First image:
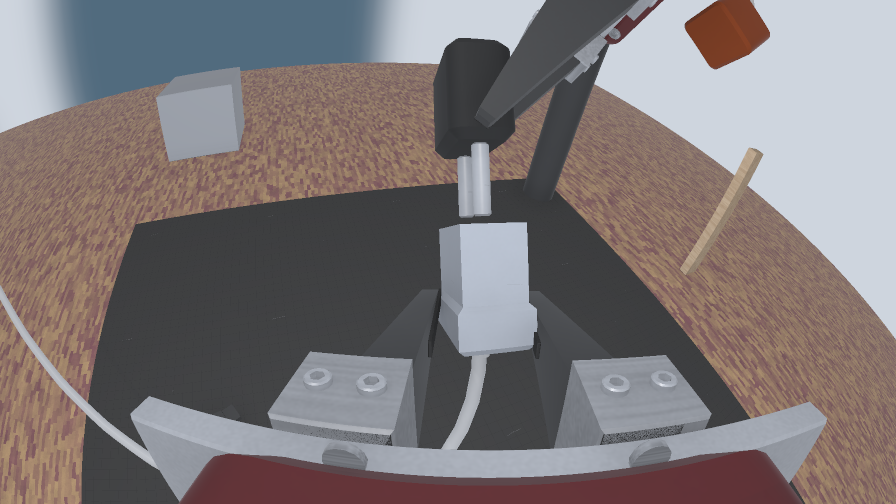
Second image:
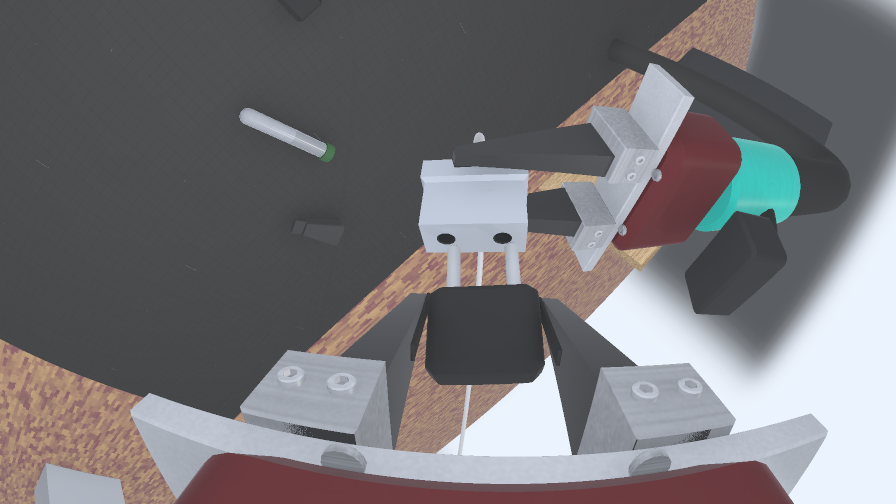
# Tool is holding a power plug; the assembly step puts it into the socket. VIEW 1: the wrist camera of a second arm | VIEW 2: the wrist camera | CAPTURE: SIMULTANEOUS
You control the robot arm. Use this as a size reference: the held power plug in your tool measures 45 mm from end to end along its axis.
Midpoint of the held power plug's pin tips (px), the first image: [473, 216]
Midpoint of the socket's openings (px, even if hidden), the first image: [476, 226]
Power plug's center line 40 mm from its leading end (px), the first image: [468, 75]
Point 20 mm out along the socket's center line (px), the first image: [473, 155]
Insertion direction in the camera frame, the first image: [0.04, 1.00, 0.03]
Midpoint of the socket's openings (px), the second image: [474, 238]
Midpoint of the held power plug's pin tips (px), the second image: [482, 246]
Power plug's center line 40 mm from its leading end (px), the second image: [485, 363]
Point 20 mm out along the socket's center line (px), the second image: [472, 291]
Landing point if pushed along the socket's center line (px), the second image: [482, 240]
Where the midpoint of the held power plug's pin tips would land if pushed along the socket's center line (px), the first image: [474, 225]

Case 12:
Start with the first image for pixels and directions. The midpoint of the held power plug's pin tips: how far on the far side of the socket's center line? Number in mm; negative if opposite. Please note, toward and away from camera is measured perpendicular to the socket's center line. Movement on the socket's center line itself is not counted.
-3

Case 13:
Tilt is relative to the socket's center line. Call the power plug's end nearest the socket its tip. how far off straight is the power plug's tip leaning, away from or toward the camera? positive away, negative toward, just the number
+2°

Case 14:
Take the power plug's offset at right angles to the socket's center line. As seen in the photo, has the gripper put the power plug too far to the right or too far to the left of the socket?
It has put it too far to the left.

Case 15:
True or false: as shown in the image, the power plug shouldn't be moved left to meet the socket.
True

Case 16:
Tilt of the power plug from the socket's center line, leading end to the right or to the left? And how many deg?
Left, 1°
